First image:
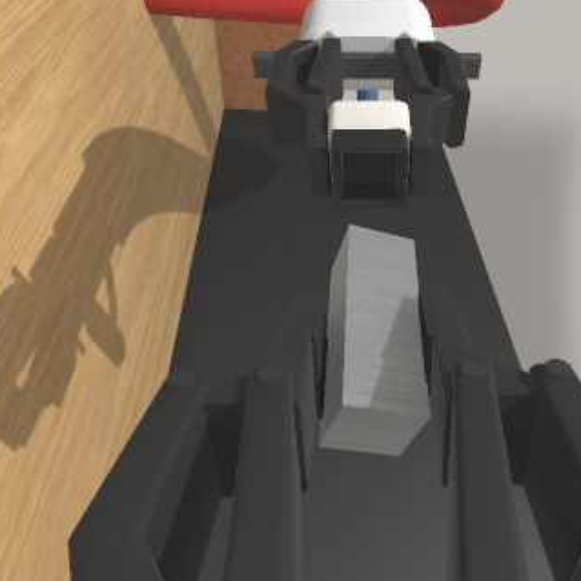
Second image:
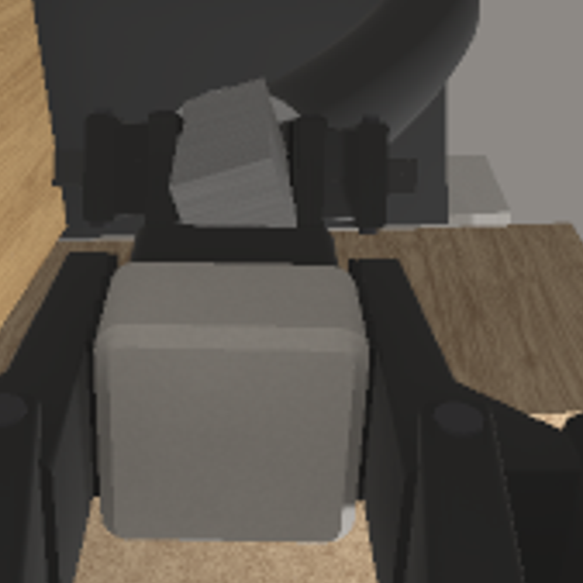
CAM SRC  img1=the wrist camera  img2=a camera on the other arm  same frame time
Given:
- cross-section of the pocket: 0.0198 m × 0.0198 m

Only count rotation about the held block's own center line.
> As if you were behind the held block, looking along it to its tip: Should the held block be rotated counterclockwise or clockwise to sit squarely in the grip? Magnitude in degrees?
19 degrees counterclockwise
